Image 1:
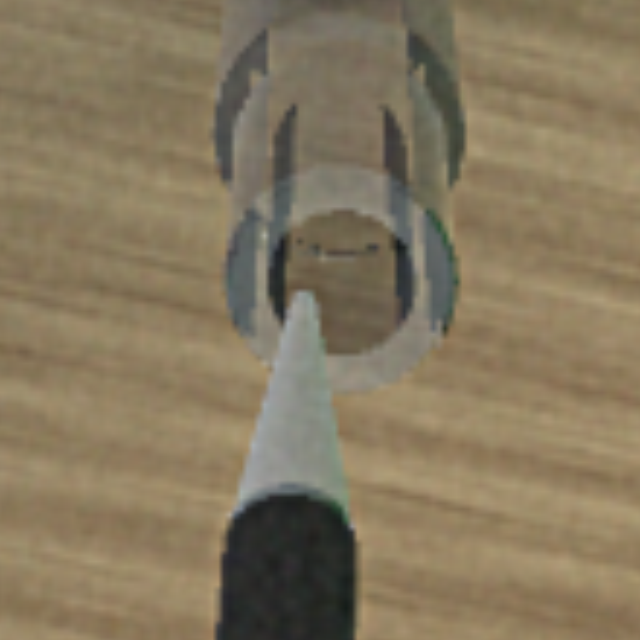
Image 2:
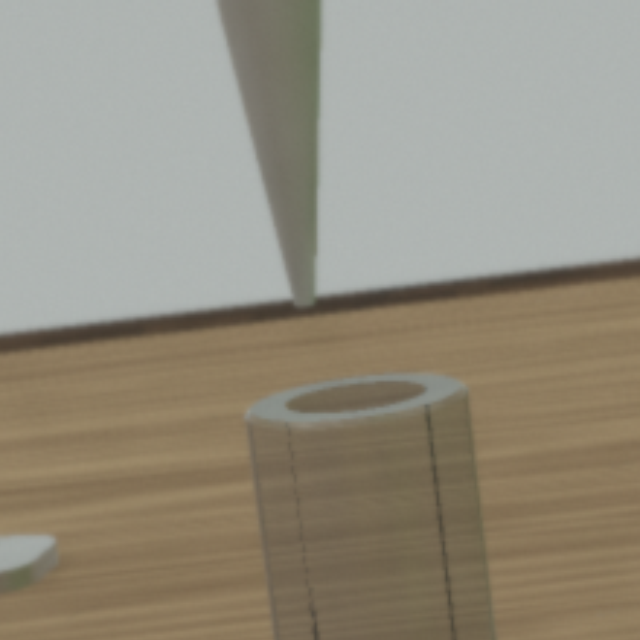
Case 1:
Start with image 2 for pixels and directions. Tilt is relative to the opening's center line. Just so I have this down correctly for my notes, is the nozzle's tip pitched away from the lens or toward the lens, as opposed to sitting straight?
Away
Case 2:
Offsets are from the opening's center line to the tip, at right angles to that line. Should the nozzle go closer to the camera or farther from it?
Closer
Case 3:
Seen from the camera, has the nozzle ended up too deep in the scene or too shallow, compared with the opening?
Too deep
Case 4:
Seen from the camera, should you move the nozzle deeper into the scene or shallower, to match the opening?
Shallower
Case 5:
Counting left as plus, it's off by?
2.5 mm
